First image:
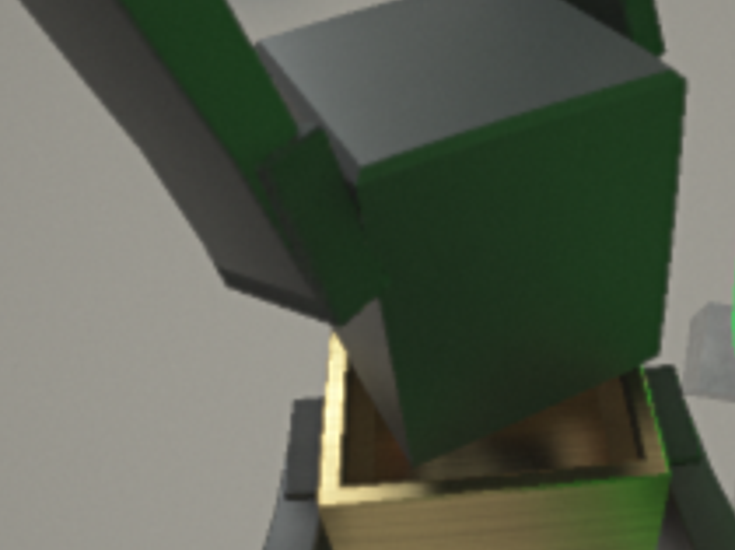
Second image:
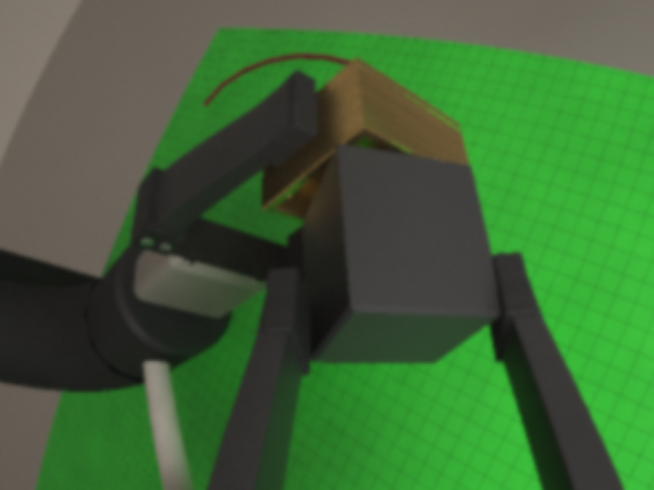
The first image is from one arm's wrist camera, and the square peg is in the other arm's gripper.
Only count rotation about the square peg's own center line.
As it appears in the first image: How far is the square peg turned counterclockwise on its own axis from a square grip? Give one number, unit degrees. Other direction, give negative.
-23

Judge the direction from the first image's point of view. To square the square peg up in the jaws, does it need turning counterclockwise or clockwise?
Counterclockwise

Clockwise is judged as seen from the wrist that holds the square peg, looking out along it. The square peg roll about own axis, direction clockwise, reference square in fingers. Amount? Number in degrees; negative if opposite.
23
